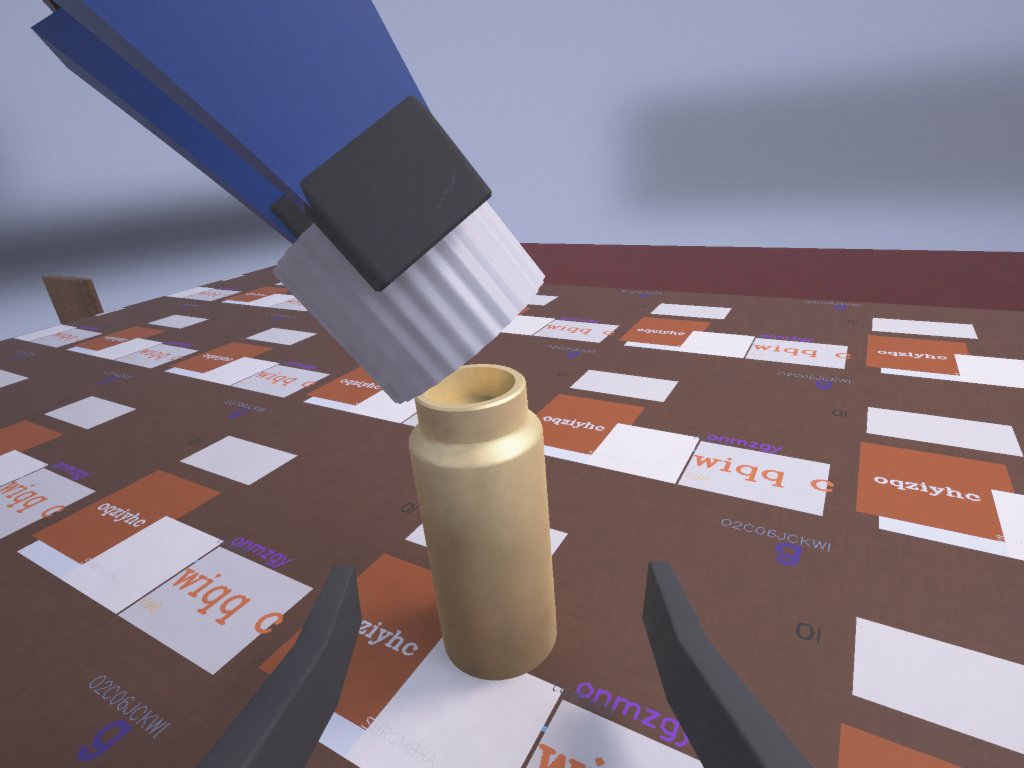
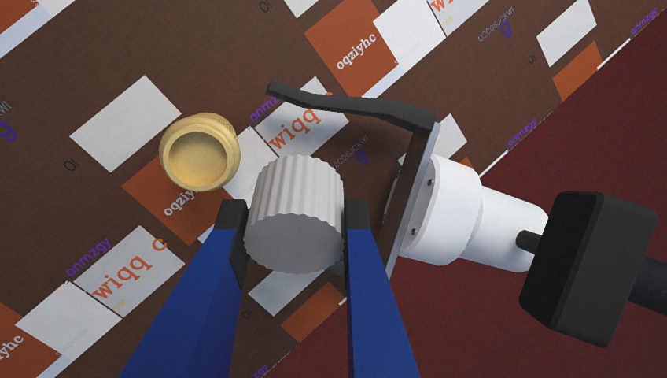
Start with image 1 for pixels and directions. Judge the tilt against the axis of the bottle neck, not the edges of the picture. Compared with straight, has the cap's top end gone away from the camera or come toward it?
Away
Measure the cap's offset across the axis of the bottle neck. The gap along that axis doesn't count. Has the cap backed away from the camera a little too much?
No
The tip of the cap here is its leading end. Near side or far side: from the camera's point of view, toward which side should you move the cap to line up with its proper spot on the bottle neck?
Far side
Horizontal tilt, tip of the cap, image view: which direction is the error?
Right
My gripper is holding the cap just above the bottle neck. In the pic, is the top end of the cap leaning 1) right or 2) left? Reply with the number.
2
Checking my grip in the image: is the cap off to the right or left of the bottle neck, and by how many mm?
Right, 0.9 mm
